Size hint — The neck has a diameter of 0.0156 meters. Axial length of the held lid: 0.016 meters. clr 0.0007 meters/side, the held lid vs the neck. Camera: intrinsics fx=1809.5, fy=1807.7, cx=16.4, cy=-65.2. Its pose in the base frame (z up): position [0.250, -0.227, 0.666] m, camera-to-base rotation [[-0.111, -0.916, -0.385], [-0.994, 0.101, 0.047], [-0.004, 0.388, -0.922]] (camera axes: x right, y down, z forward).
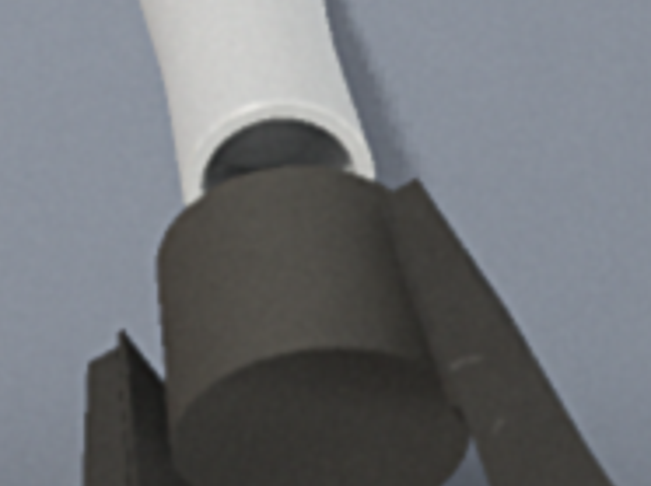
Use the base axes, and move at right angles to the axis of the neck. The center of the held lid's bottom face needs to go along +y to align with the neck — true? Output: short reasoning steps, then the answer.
Move right ≈ 0.5 mm, along [0.15, -0.99, 0.00]
Move to the far side ≈ 1.9 mm, along [-0.99, -0.15, 0.00]
y: 0.5 × -0.99 + 1.9 × -0.15 = -0.8 mm
Final answer: No
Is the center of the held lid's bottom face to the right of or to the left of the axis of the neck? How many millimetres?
Left, 0.5 mm
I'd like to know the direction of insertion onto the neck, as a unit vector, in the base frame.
[0.00, 0.00, -1.00]
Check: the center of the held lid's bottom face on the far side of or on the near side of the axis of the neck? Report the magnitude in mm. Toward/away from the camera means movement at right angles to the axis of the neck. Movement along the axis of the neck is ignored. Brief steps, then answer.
Leading end at (290, 258), neck at (278, 186)
Gap along the axis ≈ 13.3 mm
Pushed straight on, it lands at (267, 168)
Its miss has a component of 20.1 px to the near side
Scale that way ≈ 10.68 px/mm
Offset = 20.1 / 10.68 = 1.9 mm
Final answer: Near side, 1.9 mm
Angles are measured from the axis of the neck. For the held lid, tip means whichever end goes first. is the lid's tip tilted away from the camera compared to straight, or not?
no
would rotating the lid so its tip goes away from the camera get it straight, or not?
yes
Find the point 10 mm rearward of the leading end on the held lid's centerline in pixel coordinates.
(307, 367)
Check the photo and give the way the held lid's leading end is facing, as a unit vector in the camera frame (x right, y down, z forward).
[0.00, -0.61, 0.79]
